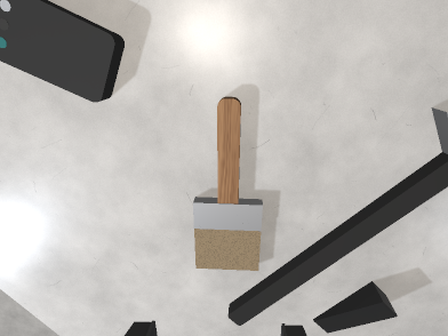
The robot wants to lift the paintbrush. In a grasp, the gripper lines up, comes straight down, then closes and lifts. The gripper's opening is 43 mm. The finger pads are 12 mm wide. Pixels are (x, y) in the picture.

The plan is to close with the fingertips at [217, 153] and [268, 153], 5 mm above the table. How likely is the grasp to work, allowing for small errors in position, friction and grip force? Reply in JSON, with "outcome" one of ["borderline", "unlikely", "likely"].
{"outcome": "borderline"}
